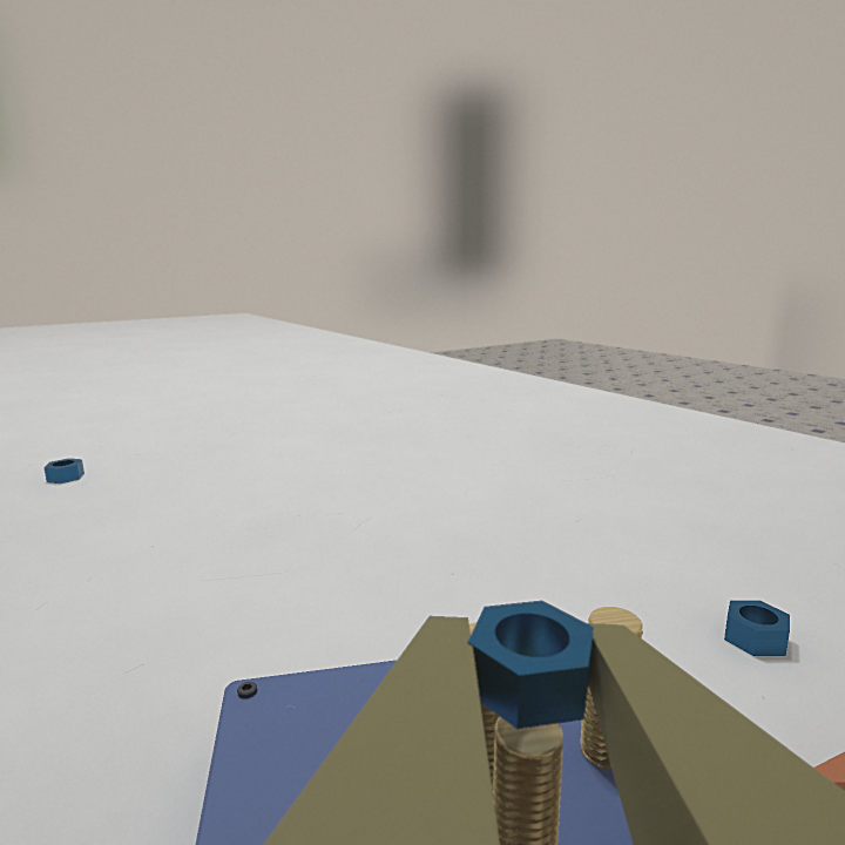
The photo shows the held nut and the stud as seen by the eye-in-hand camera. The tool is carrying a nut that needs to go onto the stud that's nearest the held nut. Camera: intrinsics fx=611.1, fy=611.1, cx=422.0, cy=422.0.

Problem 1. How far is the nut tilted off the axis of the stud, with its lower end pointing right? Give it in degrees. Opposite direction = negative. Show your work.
Lower end at (529, 685)
10 mm back along its center line: (532, 624)
If it were straight, that would be at (531, 624)
The difference has a component of 0.8 px right
At about 7.33 px/mm, that's 0.8 / 7.33 = 0.1 mm
Its top leans asin(0.1 / 10) = 1° that way, so its lower end points left
So: -1
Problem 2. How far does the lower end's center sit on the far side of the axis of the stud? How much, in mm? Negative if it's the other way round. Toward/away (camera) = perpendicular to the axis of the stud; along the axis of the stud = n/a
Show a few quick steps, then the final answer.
Lower end at (529, 685), stud at (528, 728)
Gap along the axis ≈ 6.4 mm
Pushed straight on, it lands at (528, 723)
Its miss has a component of 5.7 px away from the camera
Scale that way ≈ 5.02 px/mm
Offset = 5.7 / 5.02 = 1.1 mm
So: 1.1
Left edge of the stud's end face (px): (495, 724)
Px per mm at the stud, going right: 7.1
